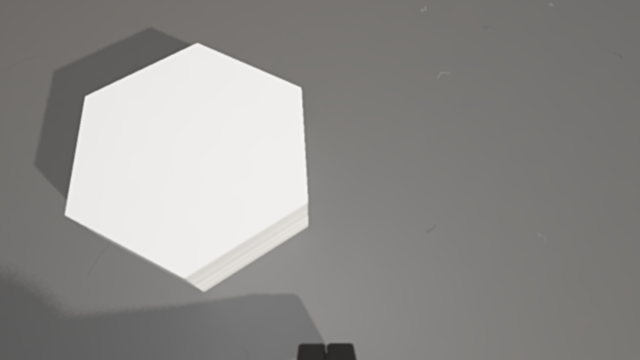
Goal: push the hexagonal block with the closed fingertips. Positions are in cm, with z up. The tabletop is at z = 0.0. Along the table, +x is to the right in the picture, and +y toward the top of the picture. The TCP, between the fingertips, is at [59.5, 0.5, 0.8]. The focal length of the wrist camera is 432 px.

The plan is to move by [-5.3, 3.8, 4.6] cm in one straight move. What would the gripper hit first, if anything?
Nothing
